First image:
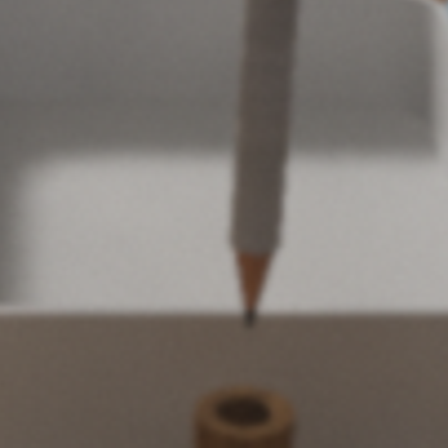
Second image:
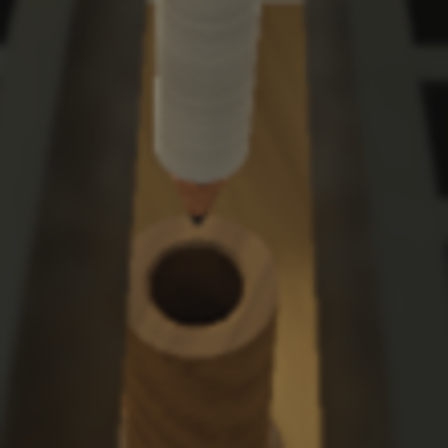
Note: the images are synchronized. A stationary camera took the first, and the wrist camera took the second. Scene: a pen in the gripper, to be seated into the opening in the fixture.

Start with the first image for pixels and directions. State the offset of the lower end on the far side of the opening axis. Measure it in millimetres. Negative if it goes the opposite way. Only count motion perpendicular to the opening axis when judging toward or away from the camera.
-1.7
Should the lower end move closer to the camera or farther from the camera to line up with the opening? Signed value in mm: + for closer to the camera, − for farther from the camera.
-1.7
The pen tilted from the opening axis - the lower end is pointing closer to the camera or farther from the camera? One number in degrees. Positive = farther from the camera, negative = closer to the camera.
-1
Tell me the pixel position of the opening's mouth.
(244, 411)
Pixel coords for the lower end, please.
(249, 326)
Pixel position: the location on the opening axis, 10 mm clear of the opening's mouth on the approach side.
(247, 355)
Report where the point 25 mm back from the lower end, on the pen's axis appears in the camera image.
(259, 178)
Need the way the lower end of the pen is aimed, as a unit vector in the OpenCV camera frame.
[-0.05, 0.89, 0.46]
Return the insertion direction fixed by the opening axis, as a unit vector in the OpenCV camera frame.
[-0.02, 0.88, 0.48]
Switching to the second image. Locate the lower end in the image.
(197, 223)
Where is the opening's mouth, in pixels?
(197, 284)
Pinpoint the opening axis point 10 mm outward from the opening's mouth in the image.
(197, 237)
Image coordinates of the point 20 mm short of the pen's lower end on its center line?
(203, 107)
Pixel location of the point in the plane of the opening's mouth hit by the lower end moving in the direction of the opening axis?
(197, 299)
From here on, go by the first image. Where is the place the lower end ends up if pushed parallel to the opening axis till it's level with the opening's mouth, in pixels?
(245, 416)
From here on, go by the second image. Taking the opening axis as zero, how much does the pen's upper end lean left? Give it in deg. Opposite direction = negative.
-1
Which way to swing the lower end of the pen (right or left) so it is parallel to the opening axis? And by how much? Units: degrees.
1 deg right
